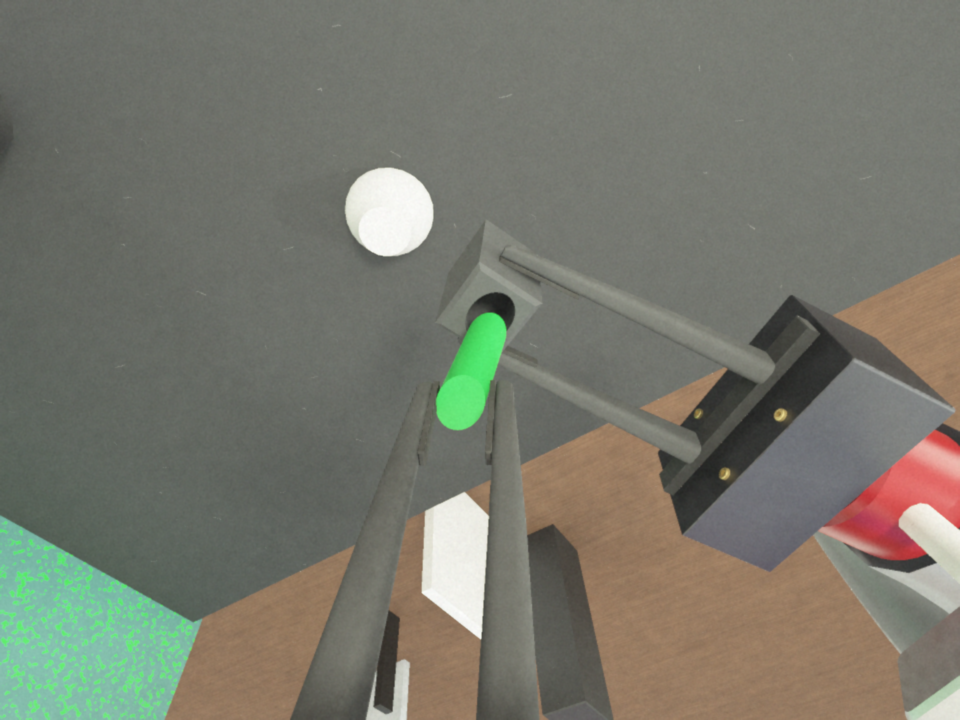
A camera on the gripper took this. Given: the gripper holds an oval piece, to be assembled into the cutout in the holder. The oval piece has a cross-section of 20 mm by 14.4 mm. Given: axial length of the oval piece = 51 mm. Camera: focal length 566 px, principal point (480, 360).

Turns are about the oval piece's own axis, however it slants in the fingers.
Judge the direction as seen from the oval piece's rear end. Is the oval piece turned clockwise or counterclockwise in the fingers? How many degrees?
Clockwise, 23°

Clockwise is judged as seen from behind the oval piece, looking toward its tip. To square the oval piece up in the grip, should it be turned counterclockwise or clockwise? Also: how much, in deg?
Counterclockwise, 23°

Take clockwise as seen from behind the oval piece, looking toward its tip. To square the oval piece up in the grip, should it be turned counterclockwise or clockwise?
Counterclockwise
